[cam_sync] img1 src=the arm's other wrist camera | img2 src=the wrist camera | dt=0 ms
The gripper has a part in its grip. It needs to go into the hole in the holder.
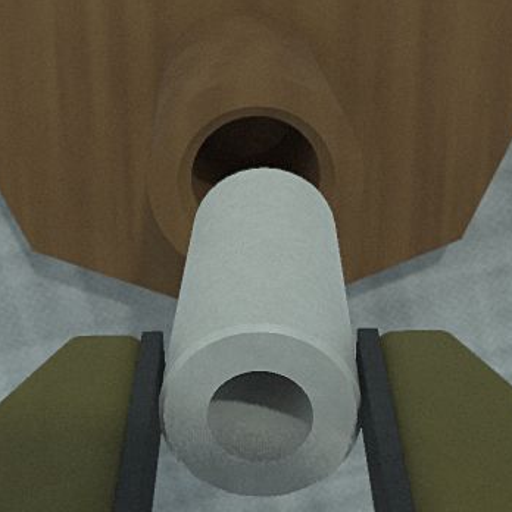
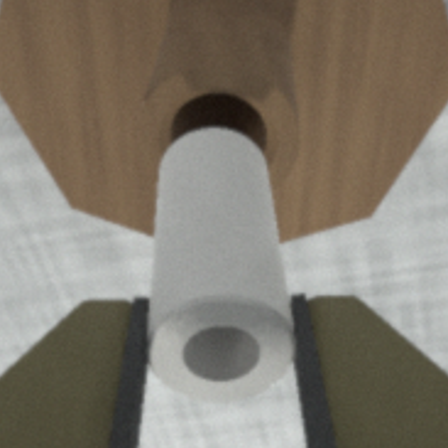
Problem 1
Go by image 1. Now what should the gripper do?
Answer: Swing the part's tail end 4° to the right, pivoting on its tip. Move the part 1.2 mm nearer to the camera. Then guide it straight in.
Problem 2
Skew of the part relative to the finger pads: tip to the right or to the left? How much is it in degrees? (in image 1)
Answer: right, 1°
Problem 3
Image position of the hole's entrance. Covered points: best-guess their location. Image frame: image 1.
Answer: [256, 182]
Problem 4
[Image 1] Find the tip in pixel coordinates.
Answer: [264, 234]
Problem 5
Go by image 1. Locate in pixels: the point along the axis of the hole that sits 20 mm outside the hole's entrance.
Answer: [273, 276]
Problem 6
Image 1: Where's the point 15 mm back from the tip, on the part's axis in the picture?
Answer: [262, 321]
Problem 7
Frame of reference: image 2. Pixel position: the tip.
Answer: [213, 175]
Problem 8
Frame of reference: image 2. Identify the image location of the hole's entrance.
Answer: [217, 141]
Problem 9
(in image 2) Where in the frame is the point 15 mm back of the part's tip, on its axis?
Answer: [217, 262]
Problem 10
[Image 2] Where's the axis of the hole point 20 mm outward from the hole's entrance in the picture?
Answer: [208, 242]
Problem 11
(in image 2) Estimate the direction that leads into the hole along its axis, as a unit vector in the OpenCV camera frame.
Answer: [0.05, -0.54, 0.84]
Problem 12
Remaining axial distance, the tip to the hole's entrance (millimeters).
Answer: 9.6 mm
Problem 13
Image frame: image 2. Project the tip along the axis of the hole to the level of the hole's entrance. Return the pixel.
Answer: [217, 133]
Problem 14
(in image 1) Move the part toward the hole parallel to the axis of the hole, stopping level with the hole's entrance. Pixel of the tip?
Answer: [257, 194]
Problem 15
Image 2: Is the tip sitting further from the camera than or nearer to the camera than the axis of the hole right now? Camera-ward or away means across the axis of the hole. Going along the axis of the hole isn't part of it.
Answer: nearer
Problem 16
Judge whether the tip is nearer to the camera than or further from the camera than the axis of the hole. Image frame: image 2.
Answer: nearer
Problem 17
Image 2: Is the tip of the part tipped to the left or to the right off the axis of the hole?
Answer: left
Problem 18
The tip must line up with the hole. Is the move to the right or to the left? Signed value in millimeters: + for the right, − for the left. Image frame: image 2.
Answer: +0.1
